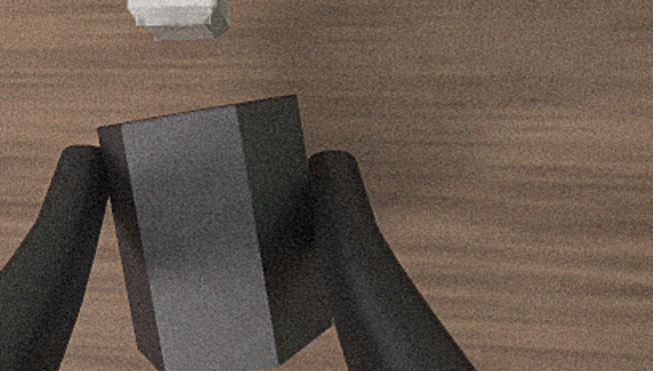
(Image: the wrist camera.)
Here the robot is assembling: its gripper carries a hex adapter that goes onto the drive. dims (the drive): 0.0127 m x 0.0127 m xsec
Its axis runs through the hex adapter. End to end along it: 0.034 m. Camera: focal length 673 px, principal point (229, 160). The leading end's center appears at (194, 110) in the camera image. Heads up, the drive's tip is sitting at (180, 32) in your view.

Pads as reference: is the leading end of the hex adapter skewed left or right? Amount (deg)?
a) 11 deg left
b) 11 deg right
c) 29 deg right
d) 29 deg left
a

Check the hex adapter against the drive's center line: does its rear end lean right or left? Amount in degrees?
right, 11 deg

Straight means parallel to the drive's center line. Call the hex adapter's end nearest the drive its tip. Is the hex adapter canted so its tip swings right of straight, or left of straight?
Left

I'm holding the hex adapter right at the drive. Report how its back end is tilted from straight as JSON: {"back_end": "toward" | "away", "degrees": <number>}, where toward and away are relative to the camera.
{"back_end": "away", "degrees": 8}

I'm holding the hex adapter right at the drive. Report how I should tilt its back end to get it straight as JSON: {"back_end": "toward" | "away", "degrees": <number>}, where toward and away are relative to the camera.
{"back_end": "toward", "degrees": 8}

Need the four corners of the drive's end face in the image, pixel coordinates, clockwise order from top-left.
(134, 24), (209, 22), (222, 40), (155, 41)

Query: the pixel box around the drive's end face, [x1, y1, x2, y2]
[134, 22, 222, 41]

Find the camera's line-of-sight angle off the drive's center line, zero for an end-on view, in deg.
76 deg

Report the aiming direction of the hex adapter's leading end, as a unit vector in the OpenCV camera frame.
[-0.17, -0.98, -0.09]

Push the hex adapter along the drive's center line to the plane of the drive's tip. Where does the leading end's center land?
(195, 34)

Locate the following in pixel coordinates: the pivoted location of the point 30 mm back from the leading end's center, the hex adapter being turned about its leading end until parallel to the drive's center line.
(190, 319)
